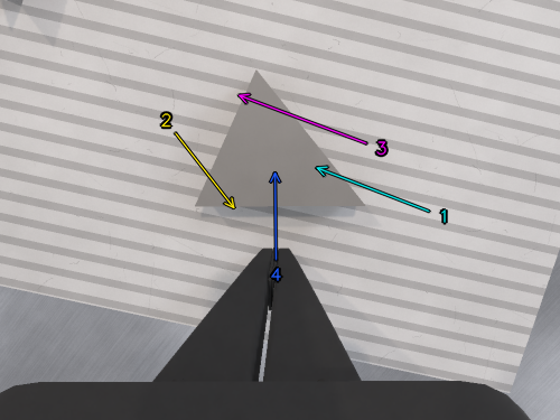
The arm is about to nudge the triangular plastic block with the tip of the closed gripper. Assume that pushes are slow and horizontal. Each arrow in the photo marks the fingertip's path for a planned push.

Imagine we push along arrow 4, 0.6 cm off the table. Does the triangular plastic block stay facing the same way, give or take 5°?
Yes.

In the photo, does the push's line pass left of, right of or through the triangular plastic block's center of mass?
Through it

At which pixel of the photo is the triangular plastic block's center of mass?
(273, 159)
